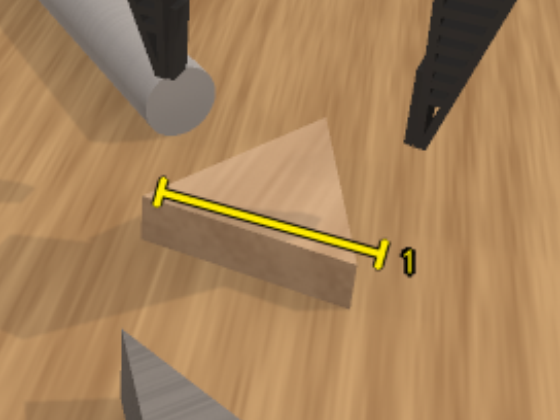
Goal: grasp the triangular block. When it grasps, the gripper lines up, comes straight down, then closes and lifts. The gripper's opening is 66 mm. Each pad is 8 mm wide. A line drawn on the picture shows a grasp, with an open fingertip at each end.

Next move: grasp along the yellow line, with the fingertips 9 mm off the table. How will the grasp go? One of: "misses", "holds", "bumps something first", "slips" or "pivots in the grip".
holds
